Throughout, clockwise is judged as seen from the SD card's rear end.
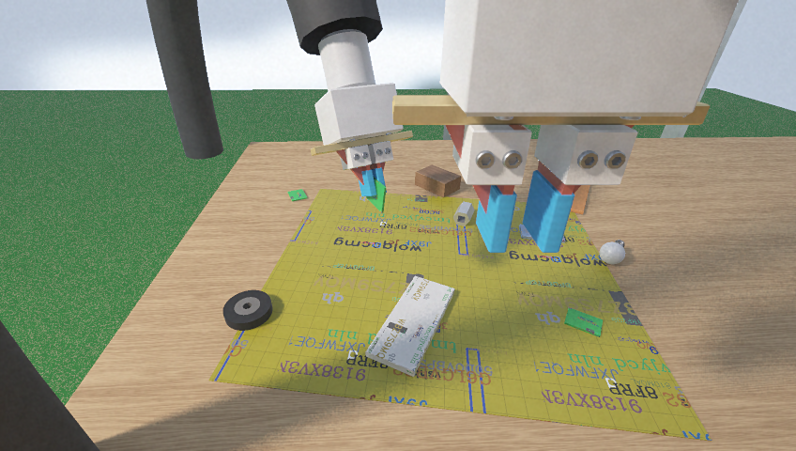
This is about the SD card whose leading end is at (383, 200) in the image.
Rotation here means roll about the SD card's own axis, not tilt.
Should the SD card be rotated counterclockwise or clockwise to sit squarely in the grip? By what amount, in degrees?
clockwise, 6 deg

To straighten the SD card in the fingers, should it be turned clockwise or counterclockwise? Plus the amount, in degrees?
clockwise, 6 deg
